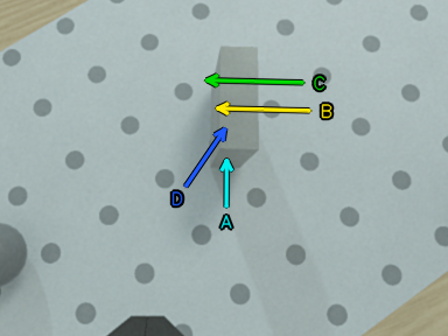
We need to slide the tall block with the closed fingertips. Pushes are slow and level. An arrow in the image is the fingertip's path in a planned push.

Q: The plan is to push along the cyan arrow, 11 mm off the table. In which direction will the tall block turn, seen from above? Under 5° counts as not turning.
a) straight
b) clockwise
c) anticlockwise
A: a
